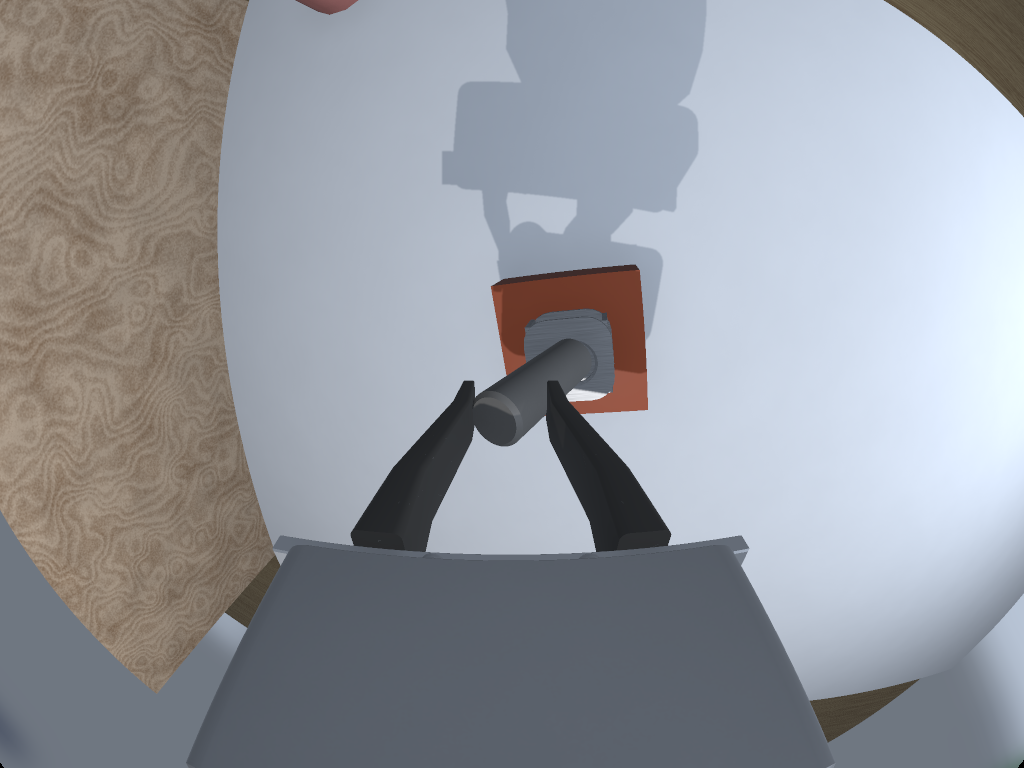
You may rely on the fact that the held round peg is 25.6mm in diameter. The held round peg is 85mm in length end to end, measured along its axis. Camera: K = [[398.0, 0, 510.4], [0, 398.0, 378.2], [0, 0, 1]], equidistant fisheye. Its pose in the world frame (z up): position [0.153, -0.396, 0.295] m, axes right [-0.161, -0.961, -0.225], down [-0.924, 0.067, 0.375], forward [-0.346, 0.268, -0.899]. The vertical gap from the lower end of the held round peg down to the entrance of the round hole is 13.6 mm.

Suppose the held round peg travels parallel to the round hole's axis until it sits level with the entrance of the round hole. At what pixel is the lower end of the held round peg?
[574, 351]

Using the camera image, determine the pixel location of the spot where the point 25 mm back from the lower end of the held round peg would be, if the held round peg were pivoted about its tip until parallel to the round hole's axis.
[568, 374]

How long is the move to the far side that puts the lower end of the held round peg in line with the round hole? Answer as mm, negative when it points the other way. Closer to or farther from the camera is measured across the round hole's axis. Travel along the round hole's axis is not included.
7.7

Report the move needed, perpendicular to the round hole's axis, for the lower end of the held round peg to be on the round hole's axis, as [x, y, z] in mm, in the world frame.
[-7.8, 1.2, 0.0]

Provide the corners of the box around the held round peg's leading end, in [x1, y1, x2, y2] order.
[555, 341, 589, 376]

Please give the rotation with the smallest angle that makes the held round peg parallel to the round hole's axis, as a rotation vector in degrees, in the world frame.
[17, -2, 0]

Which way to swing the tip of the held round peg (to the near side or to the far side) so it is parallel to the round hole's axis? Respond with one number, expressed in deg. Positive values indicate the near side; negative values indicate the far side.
-4

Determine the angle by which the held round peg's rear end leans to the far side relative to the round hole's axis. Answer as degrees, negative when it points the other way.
4

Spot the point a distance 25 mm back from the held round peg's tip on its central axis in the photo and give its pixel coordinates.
[554, 372]

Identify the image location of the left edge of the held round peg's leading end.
[555, 352]

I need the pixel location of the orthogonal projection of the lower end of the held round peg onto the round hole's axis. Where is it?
[571, 371]

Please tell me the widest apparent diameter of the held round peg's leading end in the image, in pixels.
37

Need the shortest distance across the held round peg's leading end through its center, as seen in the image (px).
32

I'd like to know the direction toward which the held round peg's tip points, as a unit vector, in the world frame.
[-0.04, -0.29, -0.95]

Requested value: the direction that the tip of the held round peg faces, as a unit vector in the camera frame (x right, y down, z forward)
[0.50, -0.34, 0.79]

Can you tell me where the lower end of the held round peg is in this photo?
[572, 358]

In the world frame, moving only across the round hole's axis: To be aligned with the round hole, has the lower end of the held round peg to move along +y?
yes

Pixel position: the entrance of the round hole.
[573, 363]
